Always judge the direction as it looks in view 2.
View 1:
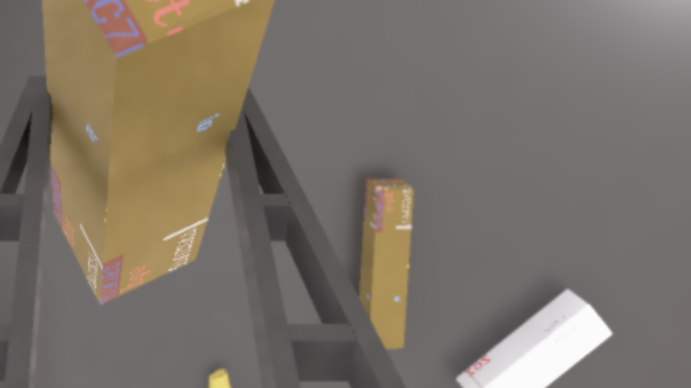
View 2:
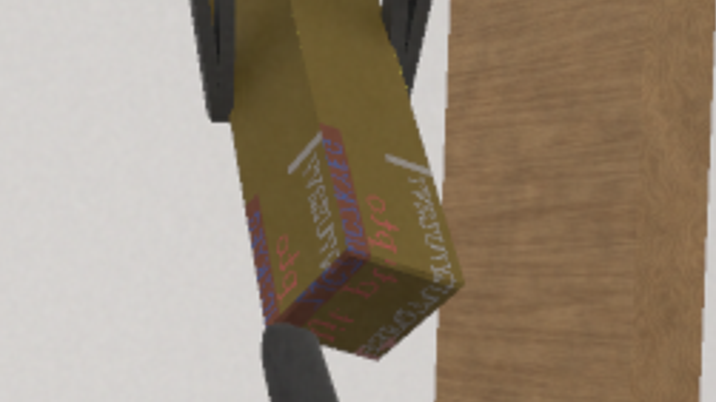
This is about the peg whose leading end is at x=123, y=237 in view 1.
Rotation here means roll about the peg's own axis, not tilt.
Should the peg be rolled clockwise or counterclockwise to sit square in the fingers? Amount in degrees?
26° counterclockwise
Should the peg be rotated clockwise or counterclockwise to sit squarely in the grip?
Counterclockwise
